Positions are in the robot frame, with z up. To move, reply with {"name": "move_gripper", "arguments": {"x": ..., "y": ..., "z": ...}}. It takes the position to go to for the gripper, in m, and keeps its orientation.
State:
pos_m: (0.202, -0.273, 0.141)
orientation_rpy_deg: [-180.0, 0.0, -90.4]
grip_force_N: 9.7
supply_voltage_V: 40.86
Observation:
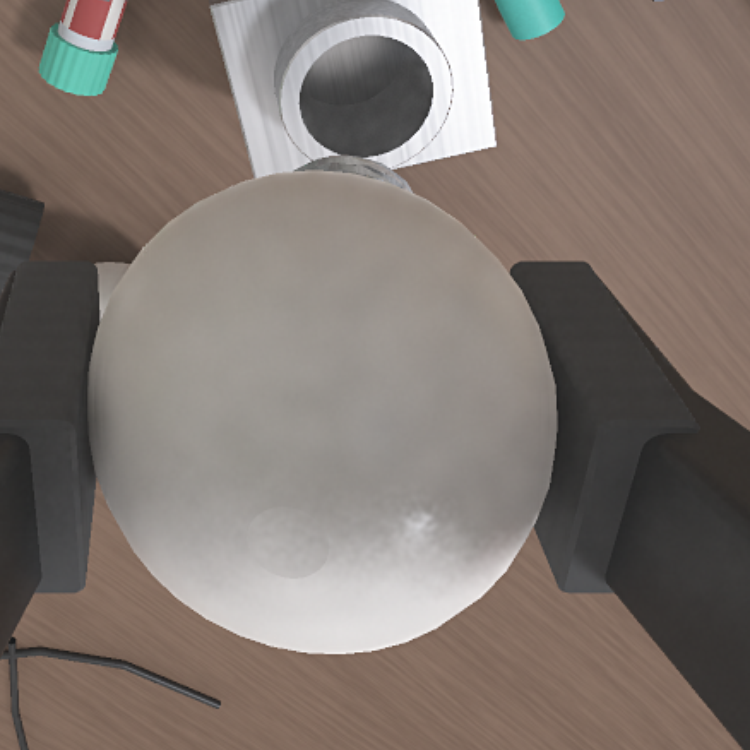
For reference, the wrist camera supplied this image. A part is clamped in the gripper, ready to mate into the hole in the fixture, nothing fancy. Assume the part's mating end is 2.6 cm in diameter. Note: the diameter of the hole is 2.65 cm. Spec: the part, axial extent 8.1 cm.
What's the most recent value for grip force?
9.7 N
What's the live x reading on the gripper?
0.202
